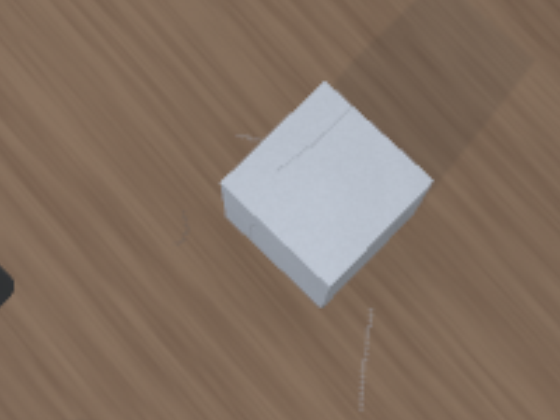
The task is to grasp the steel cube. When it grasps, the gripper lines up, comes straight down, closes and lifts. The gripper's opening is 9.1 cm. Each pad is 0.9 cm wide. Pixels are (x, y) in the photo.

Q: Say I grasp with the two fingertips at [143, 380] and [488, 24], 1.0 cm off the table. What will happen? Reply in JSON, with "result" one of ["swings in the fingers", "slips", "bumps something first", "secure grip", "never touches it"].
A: {"result": "secure grip"}
